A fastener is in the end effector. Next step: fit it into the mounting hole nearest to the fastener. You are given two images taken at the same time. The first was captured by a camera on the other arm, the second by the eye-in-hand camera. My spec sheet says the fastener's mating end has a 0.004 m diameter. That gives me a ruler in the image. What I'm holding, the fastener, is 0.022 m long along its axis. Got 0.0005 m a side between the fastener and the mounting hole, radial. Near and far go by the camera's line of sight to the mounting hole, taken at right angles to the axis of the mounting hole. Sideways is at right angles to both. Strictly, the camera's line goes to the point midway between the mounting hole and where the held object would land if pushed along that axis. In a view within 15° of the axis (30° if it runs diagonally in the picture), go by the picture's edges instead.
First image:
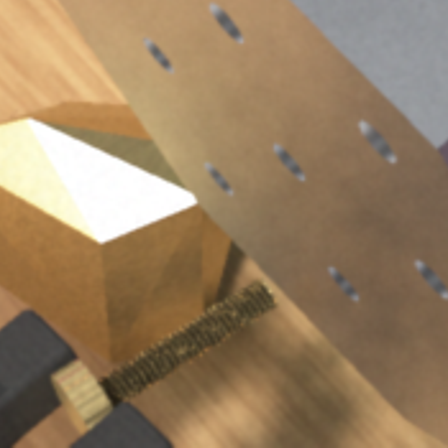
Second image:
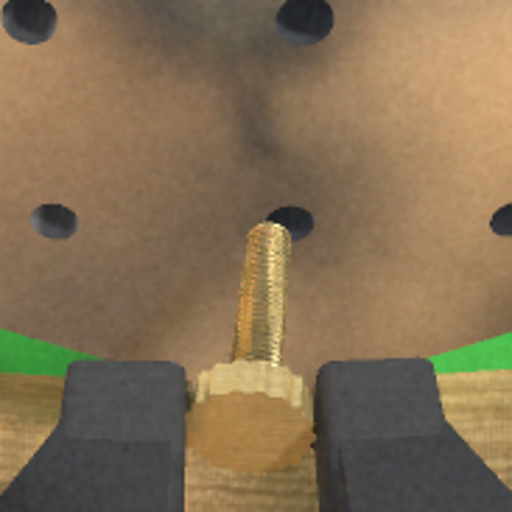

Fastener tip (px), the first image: (269, 291)
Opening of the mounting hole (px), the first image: (343, 284)
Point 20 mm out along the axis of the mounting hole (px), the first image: (194, 413)
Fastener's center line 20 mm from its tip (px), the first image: (95, 401)
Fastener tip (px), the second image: (269, 238)
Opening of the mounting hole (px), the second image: (289, 224)
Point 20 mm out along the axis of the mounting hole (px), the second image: (304, 388)
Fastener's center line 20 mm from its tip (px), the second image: (250, 409)
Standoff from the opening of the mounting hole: 7 mm
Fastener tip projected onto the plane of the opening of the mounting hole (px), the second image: (265, 189)
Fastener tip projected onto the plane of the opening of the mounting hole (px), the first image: (319, 248)
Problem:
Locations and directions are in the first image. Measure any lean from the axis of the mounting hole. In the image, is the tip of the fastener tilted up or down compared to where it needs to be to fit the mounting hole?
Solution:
down
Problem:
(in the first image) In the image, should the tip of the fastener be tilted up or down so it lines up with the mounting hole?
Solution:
up
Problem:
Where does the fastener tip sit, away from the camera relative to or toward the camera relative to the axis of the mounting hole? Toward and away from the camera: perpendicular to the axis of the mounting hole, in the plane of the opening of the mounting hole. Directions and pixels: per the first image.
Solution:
Toward
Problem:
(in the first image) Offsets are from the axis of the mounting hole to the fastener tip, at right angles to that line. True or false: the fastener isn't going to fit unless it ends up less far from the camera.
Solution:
False
